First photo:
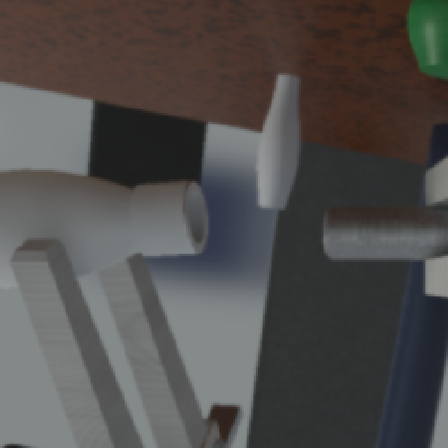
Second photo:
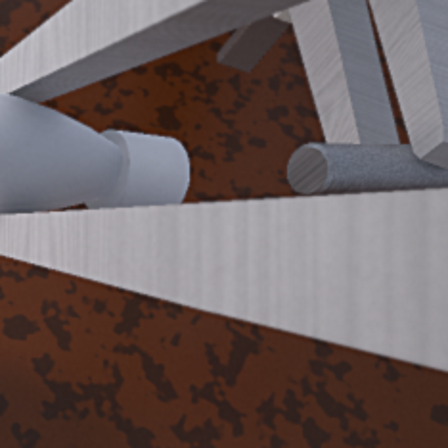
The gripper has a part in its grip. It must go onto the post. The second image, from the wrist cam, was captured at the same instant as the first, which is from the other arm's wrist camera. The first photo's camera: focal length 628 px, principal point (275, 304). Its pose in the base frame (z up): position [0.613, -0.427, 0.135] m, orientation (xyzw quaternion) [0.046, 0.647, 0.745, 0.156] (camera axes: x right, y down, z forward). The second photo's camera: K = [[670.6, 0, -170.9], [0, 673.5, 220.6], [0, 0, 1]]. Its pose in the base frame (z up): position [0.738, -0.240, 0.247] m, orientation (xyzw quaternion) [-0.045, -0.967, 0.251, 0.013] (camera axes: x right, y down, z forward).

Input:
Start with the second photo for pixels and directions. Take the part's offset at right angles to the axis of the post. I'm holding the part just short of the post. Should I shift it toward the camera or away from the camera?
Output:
I should shift it toward the camera.
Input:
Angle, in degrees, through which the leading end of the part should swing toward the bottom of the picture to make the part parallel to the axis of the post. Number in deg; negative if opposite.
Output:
-6
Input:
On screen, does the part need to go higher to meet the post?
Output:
Yes
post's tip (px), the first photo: (328, 232)
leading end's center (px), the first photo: (197, 217)
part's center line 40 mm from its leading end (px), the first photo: (29, 228)
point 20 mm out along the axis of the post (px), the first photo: (235, 233)
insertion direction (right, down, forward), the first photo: [0.96, 0.03, -0.29]
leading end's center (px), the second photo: (161, 179)
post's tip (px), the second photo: (306, 170)
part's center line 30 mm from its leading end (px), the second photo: (12, 160)
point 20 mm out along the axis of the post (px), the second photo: (214, 170)
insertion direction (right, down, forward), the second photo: [0.98, -0.01, 0.17]
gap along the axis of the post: 28.6 mm
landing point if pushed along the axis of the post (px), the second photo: (293, 179)
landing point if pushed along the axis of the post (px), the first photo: (328, 216)
